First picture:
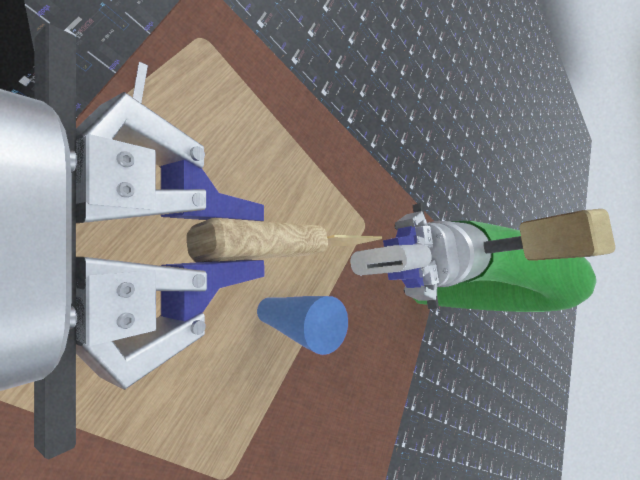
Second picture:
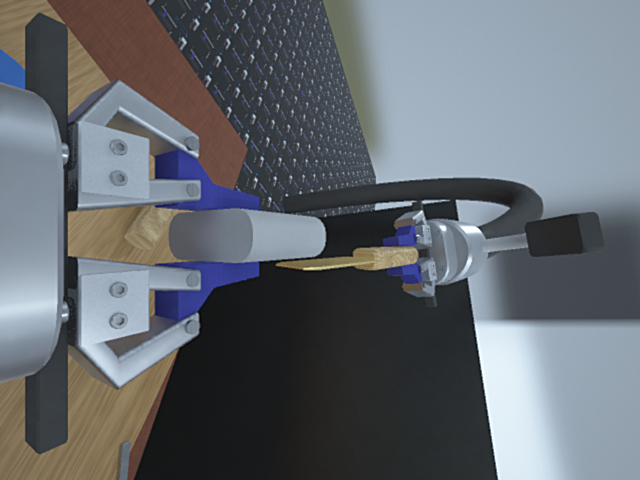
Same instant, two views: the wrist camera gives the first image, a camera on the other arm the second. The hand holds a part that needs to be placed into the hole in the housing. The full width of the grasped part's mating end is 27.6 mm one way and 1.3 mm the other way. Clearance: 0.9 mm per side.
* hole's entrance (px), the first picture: (383, 264)
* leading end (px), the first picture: (369, 241)
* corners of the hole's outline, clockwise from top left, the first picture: (366, 264), (401, 260), (402, 264), (366, 268)
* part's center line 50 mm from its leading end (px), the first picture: (334, 241)
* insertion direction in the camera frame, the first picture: [0.65, -0.01, 0.76]
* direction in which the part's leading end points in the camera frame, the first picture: [0.55, 0.01, 0.83]
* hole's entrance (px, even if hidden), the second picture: (293, 230)
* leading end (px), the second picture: (289, 266)
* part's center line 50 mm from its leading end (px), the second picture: (344, 261)
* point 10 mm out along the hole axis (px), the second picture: (304, 230)
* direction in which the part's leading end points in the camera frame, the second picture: [-0.63, 0.01, -0.77]
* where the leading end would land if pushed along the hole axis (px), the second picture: (282, 267)
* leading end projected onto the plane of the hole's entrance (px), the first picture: (372, 241)
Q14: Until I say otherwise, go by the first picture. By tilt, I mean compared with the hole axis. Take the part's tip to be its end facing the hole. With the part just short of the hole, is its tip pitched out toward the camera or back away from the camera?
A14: Back away from the camera
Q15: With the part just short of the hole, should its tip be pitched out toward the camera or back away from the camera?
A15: Out toward the camera
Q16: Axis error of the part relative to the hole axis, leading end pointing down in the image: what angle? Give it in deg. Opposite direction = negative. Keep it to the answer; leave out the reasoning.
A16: 0.1
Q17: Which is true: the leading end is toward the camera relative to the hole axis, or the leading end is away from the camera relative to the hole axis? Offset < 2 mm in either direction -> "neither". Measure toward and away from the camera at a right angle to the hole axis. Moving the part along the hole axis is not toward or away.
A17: away
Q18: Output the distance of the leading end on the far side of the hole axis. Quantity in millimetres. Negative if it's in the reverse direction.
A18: 7.5
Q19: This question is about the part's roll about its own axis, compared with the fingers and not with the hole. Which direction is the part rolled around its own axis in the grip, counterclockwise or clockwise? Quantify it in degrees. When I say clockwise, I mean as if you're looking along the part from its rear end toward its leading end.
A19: counterclockwise, 10.6 degrees
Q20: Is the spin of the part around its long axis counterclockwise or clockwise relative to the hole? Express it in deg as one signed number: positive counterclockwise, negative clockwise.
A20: 2.6
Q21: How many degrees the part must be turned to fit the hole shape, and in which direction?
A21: 2.6° clockwise
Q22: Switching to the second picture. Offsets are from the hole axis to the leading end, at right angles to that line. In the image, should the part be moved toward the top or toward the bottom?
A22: Top
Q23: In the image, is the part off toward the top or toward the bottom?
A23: Bottom
